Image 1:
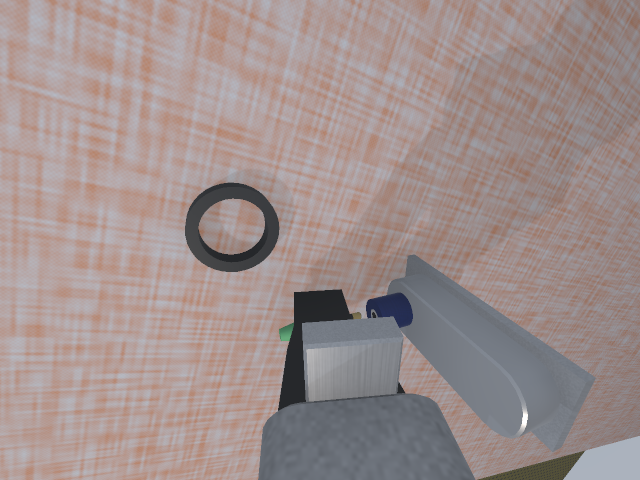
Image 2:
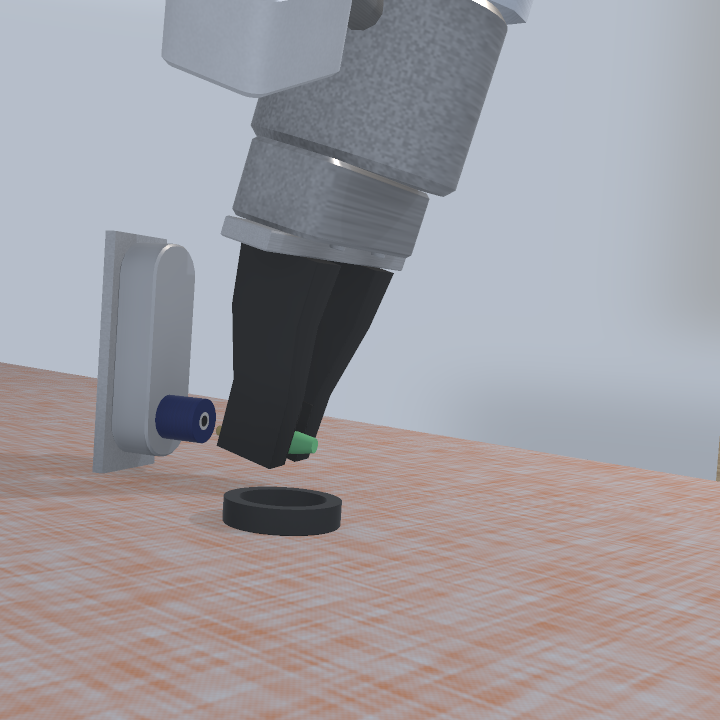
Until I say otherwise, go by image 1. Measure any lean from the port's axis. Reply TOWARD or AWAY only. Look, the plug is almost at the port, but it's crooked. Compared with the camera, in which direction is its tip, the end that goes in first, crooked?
TOWARD

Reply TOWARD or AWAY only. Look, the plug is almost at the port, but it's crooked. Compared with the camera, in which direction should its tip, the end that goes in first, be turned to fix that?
AWAY

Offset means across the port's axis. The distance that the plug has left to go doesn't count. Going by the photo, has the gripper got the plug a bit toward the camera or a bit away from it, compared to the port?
A bit away from the camera, 2.0 mm.

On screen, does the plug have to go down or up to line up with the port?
Down
